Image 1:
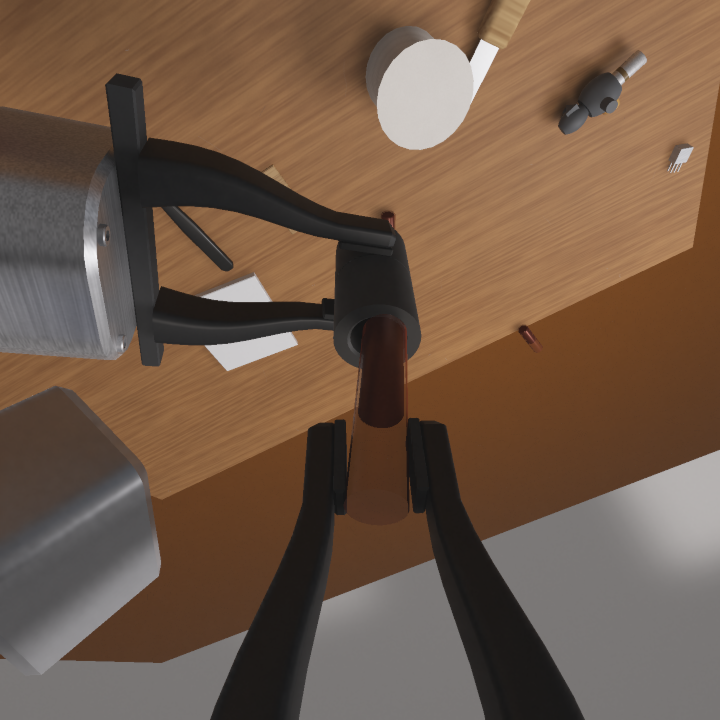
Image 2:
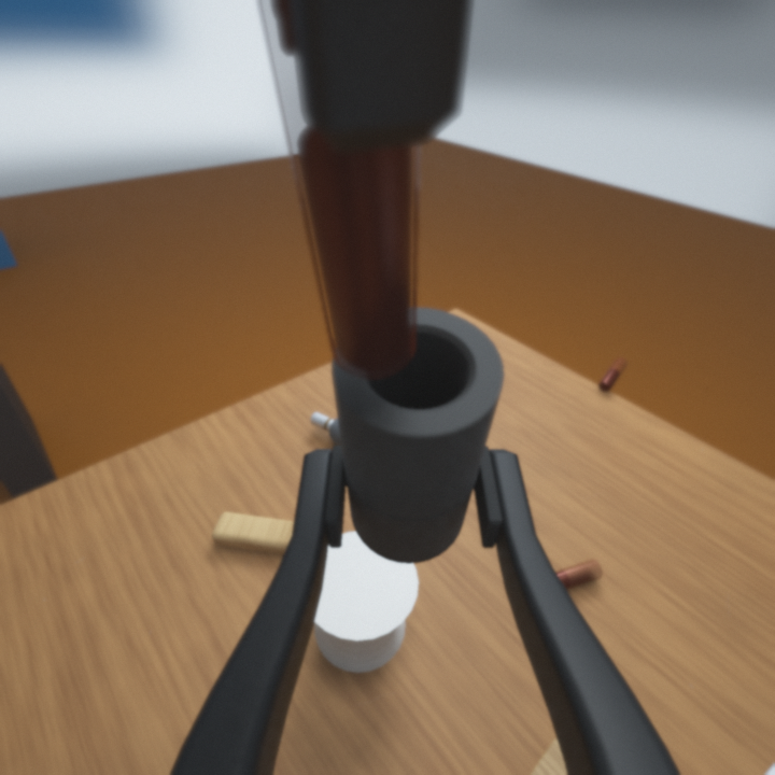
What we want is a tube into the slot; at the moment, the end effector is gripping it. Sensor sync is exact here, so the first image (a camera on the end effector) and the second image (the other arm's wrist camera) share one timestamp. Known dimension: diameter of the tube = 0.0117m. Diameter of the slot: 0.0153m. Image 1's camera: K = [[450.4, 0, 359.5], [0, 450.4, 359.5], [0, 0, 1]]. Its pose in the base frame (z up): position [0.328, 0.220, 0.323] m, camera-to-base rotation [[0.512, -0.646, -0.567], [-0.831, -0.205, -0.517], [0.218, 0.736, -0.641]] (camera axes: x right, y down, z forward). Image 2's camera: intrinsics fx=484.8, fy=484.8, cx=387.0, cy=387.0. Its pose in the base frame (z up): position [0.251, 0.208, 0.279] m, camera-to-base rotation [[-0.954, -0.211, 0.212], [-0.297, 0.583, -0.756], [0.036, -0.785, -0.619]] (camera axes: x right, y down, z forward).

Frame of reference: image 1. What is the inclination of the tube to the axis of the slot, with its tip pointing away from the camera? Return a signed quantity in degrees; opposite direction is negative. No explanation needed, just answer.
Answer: 3.8
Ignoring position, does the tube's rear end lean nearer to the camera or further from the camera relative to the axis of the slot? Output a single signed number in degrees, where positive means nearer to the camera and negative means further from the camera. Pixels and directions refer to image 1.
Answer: 3.8
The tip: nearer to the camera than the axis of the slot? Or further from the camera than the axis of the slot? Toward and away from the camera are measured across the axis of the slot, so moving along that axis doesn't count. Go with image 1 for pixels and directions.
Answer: nearer
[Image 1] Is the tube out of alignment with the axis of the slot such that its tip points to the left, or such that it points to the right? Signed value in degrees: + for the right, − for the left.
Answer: 5.0
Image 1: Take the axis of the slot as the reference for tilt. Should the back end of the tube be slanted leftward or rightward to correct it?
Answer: It should be slanted rightward.
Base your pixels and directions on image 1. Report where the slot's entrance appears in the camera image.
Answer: (377, 339)
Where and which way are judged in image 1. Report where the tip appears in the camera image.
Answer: (384, 330)
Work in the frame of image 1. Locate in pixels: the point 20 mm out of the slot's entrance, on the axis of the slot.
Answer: (381, 392)
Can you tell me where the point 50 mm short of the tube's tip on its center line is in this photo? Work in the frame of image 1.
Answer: (377, 494)
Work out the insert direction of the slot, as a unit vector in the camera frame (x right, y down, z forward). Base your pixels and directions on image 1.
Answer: [-0.02, -0.69, 0.72]
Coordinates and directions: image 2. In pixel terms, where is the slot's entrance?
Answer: (417, 364)
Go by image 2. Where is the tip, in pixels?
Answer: (373, 348)
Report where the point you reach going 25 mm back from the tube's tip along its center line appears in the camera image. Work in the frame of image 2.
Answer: (358, 187)
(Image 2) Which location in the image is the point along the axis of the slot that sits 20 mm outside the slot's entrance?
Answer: (425, 244)
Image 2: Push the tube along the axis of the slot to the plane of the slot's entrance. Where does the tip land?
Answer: (374, 363)
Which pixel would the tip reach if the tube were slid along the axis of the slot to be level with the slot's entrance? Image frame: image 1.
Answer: (384, 323)
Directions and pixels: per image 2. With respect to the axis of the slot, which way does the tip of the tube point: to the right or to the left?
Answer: right
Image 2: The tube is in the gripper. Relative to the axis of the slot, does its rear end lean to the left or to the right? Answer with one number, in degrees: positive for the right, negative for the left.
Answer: -1.8
